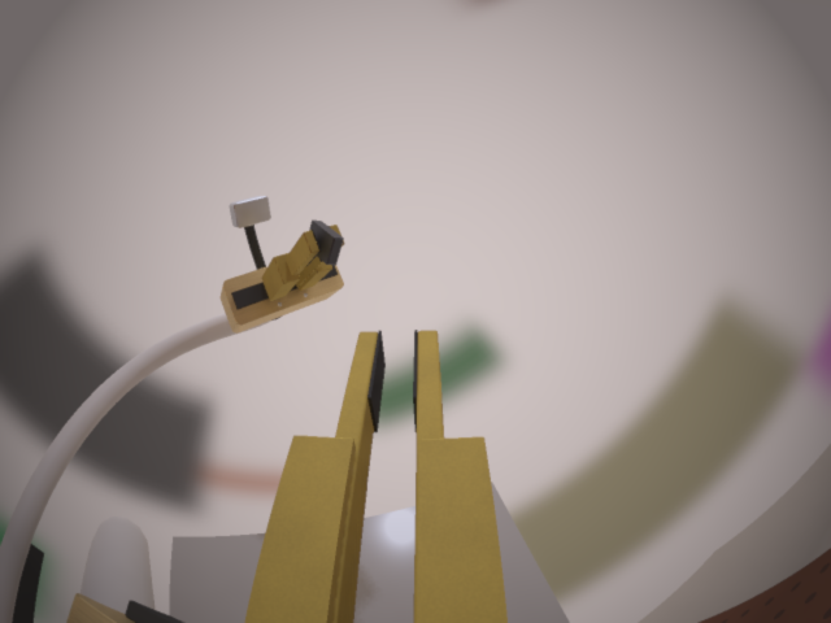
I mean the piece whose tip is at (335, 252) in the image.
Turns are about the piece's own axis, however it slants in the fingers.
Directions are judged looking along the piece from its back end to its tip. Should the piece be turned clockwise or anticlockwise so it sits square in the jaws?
clockwise
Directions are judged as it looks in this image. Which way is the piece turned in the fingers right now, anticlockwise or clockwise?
clockwise
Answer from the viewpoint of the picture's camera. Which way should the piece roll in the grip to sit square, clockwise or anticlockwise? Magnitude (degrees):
16° anticlockwise
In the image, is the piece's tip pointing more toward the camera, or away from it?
toward
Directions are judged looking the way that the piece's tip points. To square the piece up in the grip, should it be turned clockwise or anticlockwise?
clockwise
